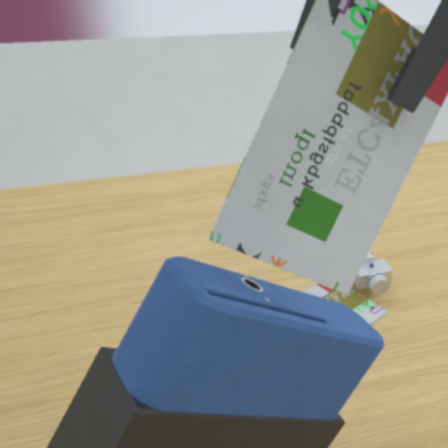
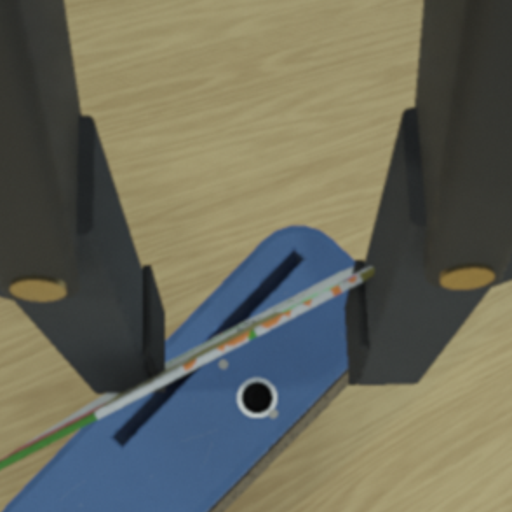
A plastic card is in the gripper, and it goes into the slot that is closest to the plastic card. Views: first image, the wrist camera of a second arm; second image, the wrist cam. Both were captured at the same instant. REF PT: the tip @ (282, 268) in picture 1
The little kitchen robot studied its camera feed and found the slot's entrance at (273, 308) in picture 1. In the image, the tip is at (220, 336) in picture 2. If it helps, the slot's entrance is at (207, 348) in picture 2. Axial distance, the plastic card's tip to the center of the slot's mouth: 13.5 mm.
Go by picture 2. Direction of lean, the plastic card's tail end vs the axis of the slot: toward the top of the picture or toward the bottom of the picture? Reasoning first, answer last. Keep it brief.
Tip at (220, 336)
50 mm back along its center line: (216, 345)
If it were straight, that would be at (181, 312)
The difference has a component of 32.1 px toward the bottom of the picture
At about 6.9 px/mm, that's 32.1 / 6.9 = 4.7 mm
Its tail end leans asin(4.7 / 50) = 5° that way, so its tip points toward the top of the picture
Final answer: Down

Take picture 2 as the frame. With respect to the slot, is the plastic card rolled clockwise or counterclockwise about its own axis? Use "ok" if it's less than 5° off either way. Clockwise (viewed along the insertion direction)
Clockwise

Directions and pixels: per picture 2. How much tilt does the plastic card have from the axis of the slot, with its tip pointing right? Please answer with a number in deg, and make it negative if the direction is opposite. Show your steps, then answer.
Tip at (220, 336)
50 mm back along its center line: (216, 345)
If it were straight, that would be at (181, 312)
The difference has a component of 34.2 px right
At about 6.81 px/mm, that's 34.2 / 6.81 = 5.0 mm
Its tail end leans asin(5.0 / 50) = 6° that way, so its tip points left
Final answer: -6

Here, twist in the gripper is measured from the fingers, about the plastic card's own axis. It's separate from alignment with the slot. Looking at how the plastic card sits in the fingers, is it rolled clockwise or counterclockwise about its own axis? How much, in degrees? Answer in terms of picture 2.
26° counterclockwise

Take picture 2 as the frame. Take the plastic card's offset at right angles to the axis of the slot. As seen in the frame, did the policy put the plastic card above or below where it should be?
Above

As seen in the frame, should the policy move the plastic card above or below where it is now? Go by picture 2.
Below

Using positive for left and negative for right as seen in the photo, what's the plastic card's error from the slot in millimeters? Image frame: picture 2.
-4.4 mm

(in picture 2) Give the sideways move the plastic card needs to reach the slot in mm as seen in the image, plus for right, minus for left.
-4.4 mm
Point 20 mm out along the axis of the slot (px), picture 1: (304, 258)
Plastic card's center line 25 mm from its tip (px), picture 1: (315, 199)
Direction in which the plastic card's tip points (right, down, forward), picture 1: [-0.43, 0.89, 0.15]
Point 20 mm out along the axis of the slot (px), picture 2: (194, 342)
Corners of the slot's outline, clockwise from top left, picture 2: (294, 248), (304, 259), (121, 447), (111, 436)
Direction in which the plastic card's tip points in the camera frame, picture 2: [-0.06, -0.10, 0.99]
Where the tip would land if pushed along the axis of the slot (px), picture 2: (228, 341)
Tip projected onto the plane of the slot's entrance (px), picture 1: (261, 302)

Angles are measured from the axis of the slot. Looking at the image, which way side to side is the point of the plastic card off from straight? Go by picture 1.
Right

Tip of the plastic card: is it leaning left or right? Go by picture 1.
Right.

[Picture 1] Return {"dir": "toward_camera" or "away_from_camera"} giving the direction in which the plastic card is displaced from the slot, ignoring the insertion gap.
{"dir": "toward_camera"}

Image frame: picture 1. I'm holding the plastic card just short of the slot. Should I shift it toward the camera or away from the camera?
I should shift it away from the camera.
